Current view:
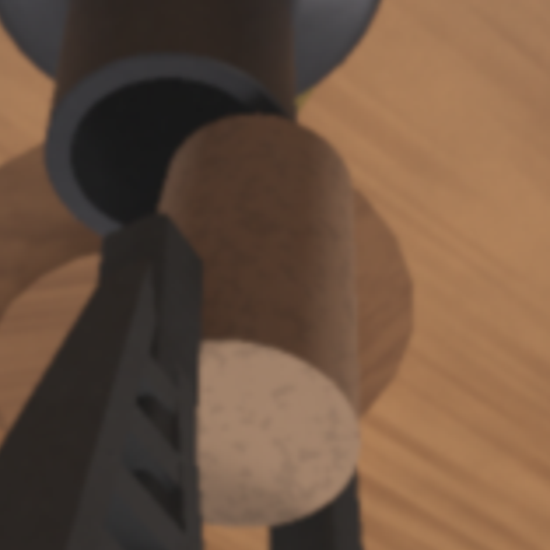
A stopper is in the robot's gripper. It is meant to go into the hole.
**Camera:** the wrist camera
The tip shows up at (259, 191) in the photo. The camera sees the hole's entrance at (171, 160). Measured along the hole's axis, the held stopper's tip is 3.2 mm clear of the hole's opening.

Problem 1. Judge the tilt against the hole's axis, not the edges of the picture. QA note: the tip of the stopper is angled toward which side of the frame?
Right
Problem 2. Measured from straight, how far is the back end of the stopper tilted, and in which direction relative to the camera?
2.2°, toward the camera
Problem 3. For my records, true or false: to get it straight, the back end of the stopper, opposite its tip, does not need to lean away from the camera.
False
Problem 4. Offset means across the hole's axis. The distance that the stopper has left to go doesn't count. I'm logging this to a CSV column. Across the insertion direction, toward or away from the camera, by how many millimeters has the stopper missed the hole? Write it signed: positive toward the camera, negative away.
-1.6
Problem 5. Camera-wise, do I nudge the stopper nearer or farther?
nearer
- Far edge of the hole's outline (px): (170, 236)
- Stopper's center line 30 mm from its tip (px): (237, 382)
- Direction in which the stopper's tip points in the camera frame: [0.08, -0.53, 0.84]
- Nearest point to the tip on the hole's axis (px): (169, 177)
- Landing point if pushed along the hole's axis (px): (259, 173)
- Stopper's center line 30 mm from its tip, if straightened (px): (261, 392)
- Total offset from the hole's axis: 10.1 mm
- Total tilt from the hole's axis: 5.1 degrees
